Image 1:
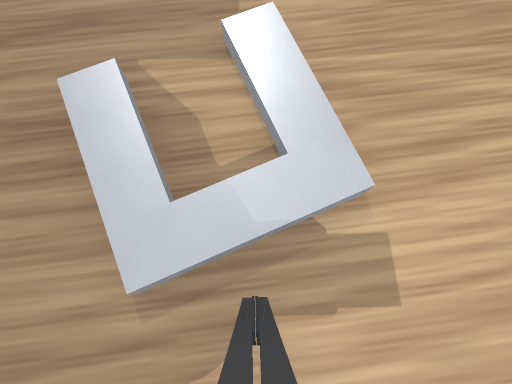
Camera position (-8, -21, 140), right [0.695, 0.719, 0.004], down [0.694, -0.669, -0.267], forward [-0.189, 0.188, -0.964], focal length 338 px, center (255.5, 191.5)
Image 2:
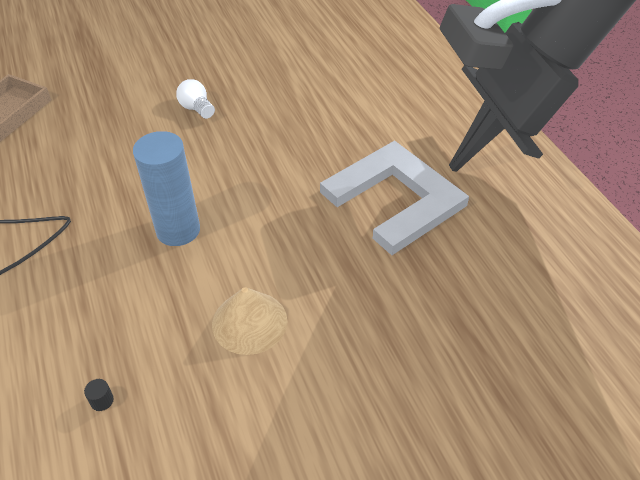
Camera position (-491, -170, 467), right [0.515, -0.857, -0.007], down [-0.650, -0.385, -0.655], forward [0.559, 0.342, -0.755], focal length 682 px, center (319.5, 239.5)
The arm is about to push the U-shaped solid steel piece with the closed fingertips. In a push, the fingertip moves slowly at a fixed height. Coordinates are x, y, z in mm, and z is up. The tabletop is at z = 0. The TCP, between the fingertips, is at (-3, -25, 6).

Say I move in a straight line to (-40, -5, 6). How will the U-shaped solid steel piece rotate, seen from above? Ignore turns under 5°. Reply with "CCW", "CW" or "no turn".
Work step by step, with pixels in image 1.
The push goes from (255, 302) to (228, 197).
In image 1, it goes mostly up.
The center of mass is at (217, 150).
The push's line passes through the center of mass.
Pushing up, through the center of mass, slides it with almost no turn.
Answer: no turn
